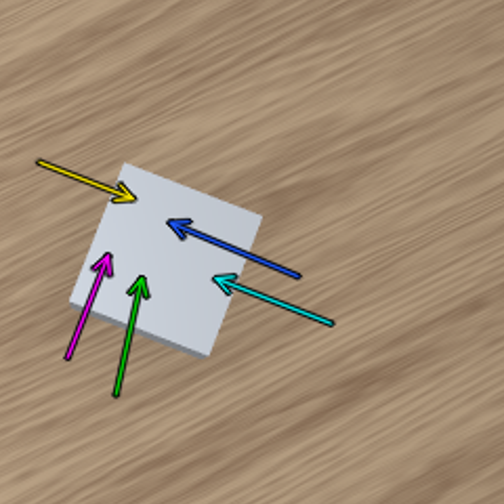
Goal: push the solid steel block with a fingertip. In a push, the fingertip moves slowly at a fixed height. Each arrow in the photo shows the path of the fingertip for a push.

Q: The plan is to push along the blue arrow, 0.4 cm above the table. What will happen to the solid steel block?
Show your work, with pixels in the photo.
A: The push goes from [298, 276] to [170, 222].
In the photo, it goes mostly left.
The center of mass is at [163, 263]. Projected to the push's height, it's at [162, 267].
The push's line passes above the center of mass.
Pushing left, above the center of mass, turns it counterclockwise.
Answer: It slides, and turns counterclockwise by about 40° (seen from above).
